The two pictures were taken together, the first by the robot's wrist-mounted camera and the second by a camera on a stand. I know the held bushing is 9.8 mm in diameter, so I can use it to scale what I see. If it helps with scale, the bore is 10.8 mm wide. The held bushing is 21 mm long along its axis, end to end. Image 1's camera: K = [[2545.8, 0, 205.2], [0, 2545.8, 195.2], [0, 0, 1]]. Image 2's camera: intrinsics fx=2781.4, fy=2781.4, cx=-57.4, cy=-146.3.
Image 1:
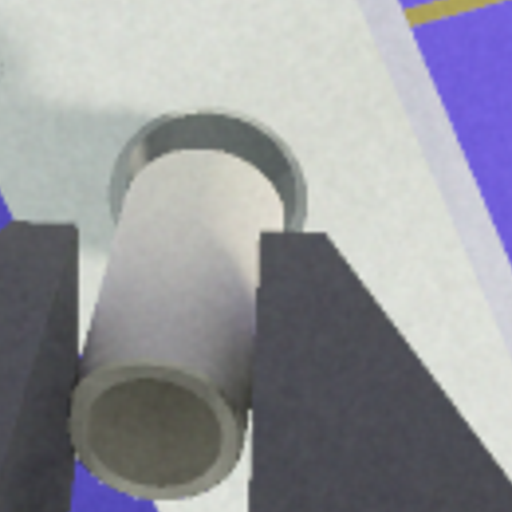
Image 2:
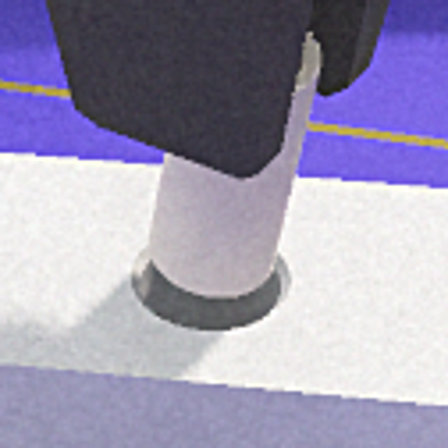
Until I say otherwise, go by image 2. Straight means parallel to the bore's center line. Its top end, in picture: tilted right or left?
right
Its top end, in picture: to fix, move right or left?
left
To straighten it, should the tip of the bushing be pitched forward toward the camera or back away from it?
The tip should be pitched forward toward the camera.
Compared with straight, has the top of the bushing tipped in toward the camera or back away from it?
It has tipped 7 degrees in toward the camera.
